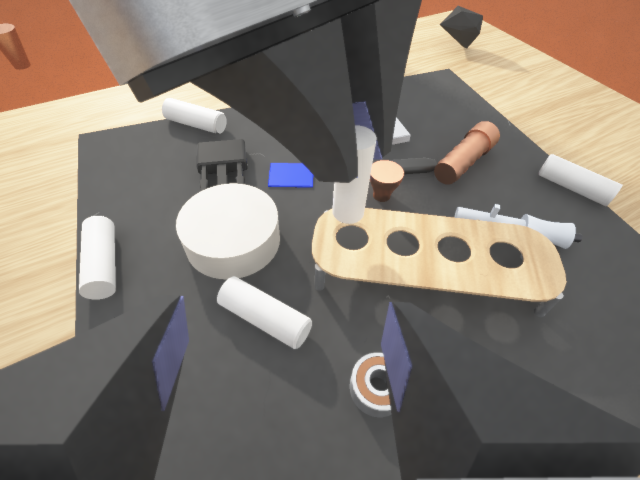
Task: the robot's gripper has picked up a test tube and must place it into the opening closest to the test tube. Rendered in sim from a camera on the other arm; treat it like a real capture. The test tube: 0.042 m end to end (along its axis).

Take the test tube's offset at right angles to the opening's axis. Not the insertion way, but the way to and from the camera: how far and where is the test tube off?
2 mm too far from the camera

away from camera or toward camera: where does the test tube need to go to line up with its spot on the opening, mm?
toward camera, 2 mm

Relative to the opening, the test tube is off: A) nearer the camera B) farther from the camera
B

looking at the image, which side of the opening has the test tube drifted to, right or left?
left
